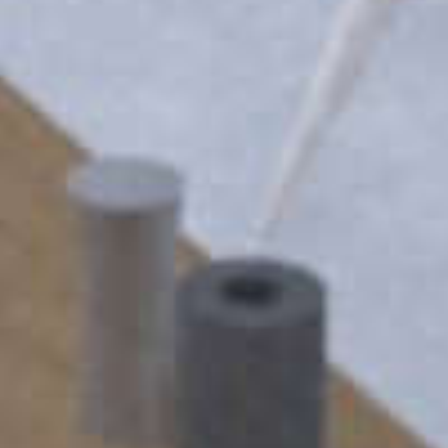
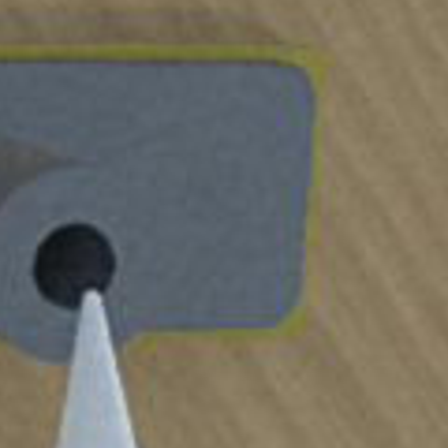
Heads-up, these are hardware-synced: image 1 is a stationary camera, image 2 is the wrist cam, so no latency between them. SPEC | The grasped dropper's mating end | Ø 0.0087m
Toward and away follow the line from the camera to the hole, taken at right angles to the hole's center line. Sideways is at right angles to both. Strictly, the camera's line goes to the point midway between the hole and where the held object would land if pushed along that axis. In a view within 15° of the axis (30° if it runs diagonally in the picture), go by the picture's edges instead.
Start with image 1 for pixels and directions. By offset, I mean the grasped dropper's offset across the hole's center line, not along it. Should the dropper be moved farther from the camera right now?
No

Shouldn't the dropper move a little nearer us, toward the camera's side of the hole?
Yes

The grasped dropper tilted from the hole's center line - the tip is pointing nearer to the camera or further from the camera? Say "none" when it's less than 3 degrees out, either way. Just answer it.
Nearer

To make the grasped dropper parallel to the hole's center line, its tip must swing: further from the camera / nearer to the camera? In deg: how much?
Further, 6 degrees

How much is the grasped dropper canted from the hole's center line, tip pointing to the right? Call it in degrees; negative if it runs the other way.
-23

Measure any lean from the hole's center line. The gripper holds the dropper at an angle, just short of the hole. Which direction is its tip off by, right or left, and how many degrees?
Left, 23 degrees
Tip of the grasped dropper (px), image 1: (254, 250)
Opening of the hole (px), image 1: (251, 291)
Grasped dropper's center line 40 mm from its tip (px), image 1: (360, 27)
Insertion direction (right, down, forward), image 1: [0.05, 0.93, 0.38]
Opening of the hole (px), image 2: (74, 266)
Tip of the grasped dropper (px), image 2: (92, 298)
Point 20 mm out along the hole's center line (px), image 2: (149, 304)
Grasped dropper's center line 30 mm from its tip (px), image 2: (95, 410)
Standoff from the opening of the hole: 5.8 mm
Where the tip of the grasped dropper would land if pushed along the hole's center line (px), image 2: (72, 287)
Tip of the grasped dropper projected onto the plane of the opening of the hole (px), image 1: (254, 283)
